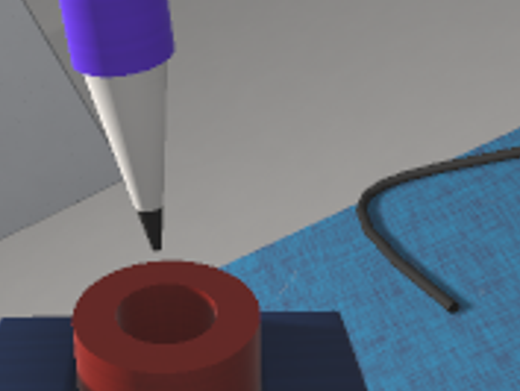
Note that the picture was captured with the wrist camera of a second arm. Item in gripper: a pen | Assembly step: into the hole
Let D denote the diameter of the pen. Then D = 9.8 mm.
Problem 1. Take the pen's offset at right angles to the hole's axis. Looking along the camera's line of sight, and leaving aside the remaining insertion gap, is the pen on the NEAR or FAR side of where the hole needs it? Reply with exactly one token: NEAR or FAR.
FAR
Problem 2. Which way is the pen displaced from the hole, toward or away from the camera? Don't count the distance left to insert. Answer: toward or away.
away
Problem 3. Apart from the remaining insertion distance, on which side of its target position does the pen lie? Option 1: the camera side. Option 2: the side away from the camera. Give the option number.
2
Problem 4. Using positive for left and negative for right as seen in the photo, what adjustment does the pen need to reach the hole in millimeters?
-0.7 mm
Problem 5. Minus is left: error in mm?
-0.7 mm
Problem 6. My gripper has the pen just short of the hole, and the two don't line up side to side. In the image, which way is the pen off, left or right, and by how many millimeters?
Left, 0.7 mm
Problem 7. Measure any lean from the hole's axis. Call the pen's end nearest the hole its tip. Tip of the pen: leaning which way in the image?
Right
